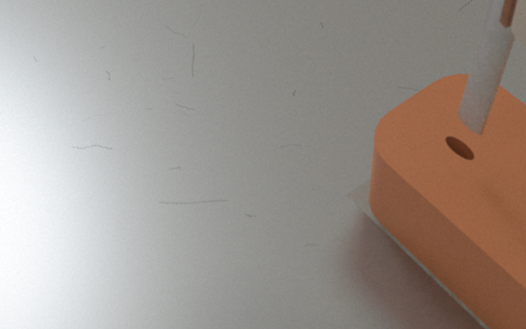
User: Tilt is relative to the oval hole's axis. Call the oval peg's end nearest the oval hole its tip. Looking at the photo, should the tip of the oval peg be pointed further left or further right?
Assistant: It should be pointed further right.
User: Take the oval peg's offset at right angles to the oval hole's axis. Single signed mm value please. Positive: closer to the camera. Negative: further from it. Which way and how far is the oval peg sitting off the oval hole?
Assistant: 1.7
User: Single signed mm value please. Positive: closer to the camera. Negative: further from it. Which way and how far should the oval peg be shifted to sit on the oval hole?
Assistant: -1.7
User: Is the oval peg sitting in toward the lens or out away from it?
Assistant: in
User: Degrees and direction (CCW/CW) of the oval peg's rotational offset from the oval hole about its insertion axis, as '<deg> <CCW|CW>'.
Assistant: 6 CW
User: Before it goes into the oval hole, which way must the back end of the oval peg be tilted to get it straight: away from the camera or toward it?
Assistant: The back end must be tilted 4° toward the camera.
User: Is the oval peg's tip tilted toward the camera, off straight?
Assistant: Yes.
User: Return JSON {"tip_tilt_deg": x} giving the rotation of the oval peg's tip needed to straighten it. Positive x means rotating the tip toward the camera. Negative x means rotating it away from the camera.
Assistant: {"tip_tilt_deg": -4}
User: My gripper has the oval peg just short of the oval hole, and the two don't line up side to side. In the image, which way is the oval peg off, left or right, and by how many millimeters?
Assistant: Right, 1.0 mm
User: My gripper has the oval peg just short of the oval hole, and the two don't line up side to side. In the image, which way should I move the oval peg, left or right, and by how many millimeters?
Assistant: Left, 1.0 mm
